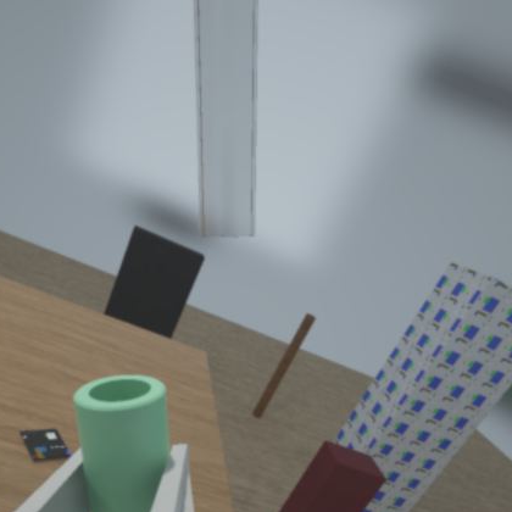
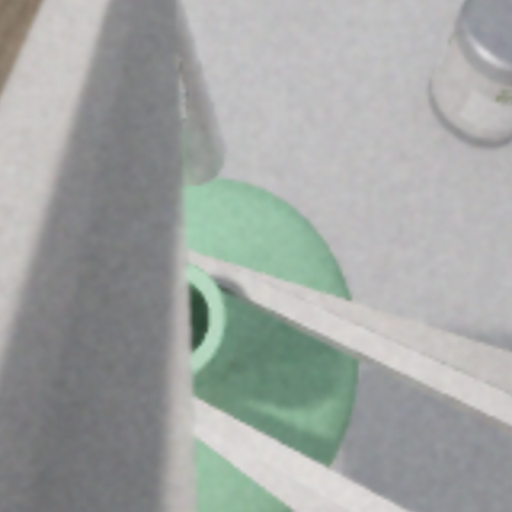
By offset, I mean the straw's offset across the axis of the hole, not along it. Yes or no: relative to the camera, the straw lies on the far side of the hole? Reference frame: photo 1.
Yes
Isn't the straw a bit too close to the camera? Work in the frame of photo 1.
No
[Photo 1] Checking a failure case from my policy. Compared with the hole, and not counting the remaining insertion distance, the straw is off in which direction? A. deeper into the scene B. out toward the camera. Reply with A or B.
A
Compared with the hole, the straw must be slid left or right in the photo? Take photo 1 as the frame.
Left
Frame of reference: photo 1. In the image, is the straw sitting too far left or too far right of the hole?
Right
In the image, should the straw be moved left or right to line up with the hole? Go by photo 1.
Left
